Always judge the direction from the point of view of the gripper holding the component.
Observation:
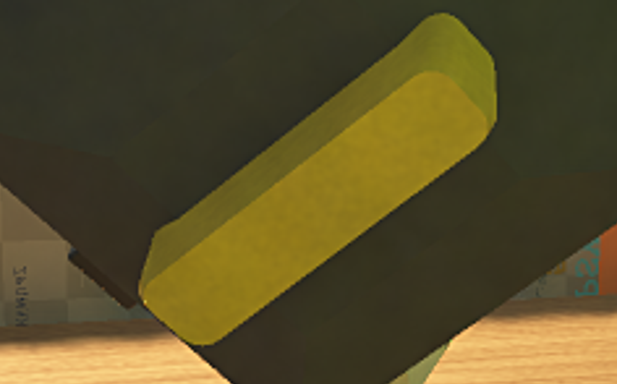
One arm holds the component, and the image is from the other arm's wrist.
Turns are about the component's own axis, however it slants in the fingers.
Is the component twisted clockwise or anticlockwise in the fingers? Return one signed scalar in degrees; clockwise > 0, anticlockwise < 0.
32
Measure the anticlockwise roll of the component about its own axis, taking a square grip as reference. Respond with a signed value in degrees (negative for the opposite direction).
-32
